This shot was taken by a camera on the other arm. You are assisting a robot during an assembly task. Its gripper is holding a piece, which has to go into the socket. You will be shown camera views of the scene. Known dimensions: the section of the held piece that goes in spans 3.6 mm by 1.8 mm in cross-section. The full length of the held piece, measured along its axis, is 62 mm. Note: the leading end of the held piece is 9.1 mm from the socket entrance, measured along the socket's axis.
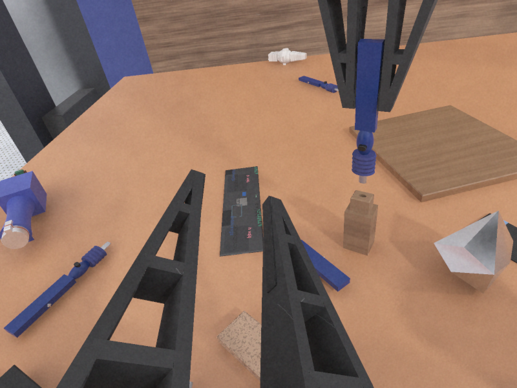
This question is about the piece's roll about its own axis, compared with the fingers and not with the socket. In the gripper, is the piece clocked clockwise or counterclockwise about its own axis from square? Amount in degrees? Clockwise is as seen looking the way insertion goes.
Can't tell exactly from this view: probably between 18 deg clockwise and 34 deg counterclockwise. I'd look again from closer, or from another side.
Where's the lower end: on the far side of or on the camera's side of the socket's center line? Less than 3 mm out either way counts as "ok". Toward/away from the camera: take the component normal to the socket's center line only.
ok
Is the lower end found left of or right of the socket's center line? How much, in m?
0.000 m
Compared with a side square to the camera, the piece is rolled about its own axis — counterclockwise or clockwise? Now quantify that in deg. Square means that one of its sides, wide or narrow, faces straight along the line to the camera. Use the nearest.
Hard to tell from this view: probably between 37 deg clockwise and 14 deg counterclockwise. A closer look or another angle would help.
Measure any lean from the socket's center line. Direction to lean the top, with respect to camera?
Away from the camera.
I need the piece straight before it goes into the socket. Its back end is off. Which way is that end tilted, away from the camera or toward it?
Toward the camera.
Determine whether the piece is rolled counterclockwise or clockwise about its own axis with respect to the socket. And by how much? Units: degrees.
Hard to tell from this view: probably between 13 deg clockwise and 38 deg counterclockwise. A closer look or another angle would help.
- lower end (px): (362,182)
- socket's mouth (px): (362,195)
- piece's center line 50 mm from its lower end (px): (369,76)
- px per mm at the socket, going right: 2.2
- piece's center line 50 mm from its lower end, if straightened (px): (370,71)
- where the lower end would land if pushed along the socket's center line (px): (361,197)
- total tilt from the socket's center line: 5 deg
